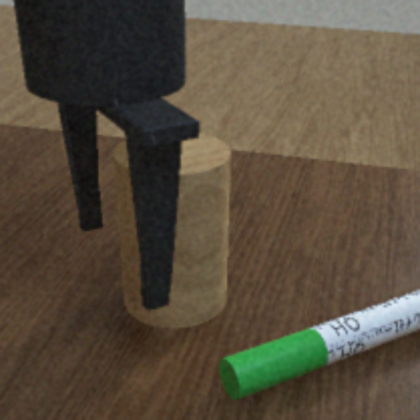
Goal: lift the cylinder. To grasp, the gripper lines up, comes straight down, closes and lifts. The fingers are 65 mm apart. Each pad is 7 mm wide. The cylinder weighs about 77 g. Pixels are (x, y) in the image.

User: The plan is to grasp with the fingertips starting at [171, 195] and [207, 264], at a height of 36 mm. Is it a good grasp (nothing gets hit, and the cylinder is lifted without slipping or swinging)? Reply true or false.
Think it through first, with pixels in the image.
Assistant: Way in: clear.
The fingers overlap it by 37 mm from their tips.
Width at the pads: 46 mm
Once gripped, the pads press on it about 10° from head-on.
Weight: about 77 g
Center of mass: [174, 229], 7 mm horizontally from the middle of where it's gripped
The pads can hold that.
Answer: true
